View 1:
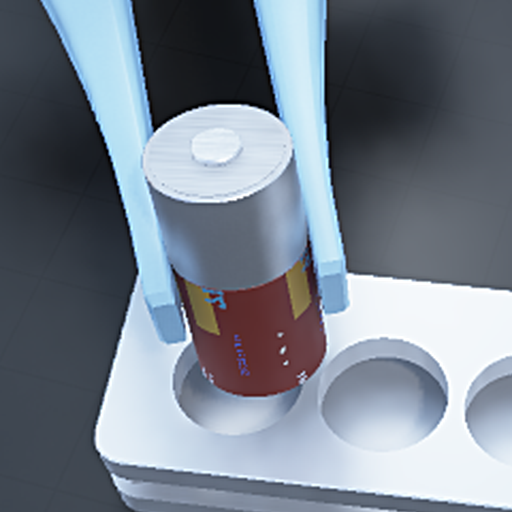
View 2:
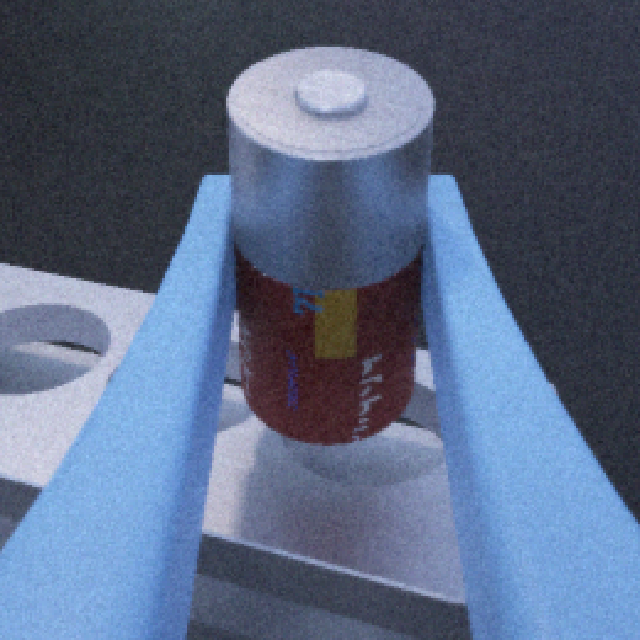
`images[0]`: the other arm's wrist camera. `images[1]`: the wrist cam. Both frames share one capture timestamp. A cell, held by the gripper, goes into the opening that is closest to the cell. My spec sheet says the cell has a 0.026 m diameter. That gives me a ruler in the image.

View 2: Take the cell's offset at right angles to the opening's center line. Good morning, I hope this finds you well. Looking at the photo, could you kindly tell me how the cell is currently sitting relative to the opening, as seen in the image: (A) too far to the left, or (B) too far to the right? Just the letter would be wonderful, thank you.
A

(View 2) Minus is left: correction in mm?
6 mm

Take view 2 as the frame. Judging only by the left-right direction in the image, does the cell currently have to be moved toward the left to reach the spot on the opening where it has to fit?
No

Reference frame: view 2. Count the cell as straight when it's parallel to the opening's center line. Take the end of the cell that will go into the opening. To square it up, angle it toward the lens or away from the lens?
Toward the lens

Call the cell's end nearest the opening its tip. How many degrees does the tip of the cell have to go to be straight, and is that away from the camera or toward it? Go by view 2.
11.5°, toward the camera
